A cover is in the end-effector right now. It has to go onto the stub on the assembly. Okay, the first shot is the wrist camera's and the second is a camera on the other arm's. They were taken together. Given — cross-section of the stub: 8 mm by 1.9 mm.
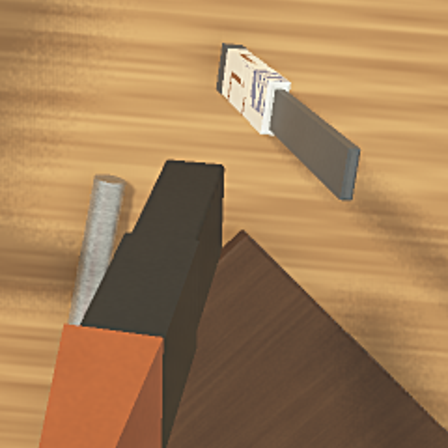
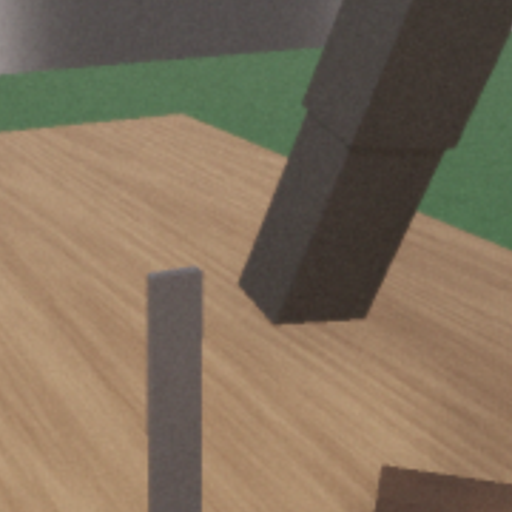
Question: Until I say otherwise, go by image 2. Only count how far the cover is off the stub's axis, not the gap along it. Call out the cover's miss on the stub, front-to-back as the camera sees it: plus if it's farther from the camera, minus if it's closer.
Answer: -17 mm
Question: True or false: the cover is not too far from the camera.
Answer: True
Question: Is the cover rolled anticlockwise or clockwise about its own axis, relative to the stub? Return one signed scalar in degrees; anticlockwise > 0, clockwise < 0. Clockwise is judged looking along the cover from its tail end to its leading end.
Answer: 6
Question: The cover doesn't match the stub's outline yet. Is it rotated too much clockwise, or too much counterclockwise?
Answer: It's rotated too much counterclockwise.
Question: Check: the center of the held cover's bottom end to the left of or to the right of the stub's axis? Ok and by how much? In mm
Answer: Right, 17 mm
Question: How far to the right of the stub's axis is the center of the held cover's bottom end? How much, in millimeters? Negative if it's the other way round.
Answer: 17
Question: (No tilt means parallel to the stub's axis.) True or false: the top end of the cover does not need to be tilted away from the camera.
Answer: False
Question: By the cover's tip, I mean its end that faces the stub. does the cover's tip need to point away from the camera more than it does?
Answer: no
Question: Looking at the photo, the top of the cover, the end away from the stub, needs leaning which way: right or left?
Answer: left
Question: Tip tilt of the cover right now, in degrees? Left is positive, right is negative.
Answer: +18°
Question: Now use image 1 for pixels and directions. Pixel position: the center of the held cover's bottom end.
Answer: [193, 206]
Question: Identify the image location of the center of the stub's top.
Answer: [351, 175]
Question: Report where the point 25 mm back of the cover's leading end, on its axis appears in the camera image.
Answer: [160, 291]
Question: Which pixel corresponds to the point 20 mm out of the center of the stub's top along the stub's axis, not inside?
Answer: [397, 216]
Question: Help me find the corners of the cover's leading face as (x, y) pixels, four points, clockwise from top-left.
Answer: [165, 158], [225, 163], [221, 254], [164, 247]
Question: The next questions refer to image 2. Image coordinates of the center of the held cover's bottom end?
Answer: [300, 302]
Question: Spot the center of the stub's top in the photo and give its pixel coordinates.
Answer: [174, 269]
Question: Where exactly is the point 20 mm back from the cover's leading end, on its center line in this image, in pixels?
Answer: [362, 163]
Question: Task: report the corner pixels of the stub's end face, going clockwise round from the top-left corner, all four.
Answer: [150, 272], [195, 265], [198, 267], [153, 274]
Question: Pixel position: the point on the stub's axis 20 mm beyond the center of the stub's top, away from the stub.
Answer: [174, 132]
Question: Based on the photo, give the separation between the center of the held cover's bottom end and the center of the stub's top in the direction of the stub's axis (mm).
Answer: 2 mm
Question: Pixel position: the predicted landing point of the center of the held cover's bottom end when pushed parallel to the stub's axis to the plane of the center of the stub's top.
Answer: [300, 321]
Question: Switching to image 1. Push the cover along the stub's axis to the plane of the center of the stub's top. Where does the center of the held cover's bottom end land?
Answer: [191, 202]
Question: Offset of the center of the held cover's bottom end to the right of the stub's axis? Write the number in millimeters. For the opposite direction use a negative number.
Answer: -24
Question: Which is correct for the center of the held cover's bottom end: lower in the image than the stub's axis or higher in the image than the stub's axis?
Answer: Lower
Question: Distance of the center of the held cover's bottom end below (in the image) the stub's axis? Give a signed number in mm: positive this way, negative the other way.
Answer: 4
